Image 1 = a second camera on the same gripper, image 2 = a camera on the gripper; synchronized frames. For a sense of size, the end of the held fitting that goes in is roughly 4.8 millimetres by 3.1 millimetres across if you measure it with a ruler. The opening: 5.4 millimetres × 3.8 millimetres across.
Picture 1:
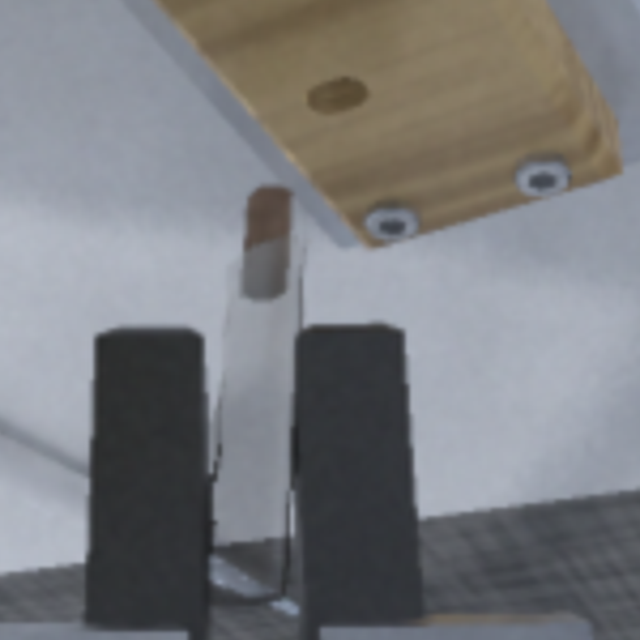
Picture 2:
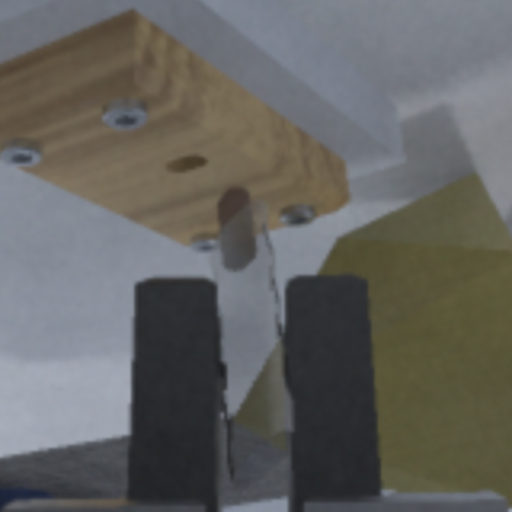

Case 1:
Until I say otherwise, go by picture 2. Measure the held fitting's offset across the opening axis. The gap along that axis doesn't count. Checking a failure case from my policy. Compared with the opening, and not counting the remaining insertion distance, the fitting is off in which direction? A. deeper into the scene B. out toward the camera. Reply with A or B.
B

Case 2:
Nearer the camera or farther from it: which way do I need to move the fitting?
Farther from it.

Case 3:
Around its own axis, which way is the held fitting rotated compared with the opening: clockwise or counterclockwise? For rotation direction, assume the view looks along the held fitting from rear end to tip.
counterclockwise

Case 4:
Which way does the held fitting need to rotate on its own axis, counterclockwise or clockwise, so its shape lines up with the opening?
clockwise

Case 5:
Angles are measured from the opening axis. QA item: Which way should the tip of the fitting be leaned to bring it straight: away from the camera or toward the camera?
The tip should be leaned 17.9° toward the camera.

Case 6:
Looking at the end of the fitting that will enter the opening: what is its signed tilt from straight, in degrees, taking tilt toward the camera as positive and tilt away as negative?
-17.9°

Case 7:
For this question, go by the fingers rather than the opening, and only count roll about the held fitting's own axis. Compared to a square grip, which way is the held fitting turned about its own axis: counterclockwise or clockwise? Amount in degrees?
clockwise, 25.3°

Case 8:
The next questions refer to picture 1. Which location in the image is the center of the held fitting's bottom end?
(270, 194)

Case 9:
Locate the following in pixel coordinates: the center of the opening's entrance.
(337, 96)

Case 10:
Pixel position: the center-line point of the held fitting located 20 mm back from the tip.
(254, 432)

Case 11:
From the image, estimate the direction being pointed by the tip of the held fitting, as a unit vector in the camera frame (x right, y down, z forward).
[0.06, -0.95, 0.32]

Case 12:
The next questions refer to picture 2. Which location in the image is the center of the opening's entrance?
(185, 164)

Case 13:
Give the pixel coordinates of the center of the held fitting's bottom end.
(233, 199)

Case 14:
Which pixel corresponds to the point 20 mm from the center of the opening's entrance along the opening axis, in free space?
(197, 324)

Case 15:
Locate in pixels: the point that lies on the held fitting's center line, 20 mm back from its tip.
(249, 346)

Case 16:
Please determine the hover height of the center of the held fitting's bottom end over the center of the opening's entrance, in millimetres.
7.0 mm

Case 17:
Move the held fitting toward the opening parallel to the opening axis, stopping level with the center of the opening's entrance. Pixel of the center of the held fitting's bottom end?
(228, 144)

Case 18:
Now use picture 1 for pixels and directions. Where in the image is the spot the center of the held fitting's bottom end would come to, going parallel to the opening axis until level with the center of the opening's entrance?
(274, 130)

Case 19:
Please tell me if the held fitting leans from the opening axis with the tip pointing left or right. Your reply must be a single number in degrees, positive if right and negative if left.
+0.6
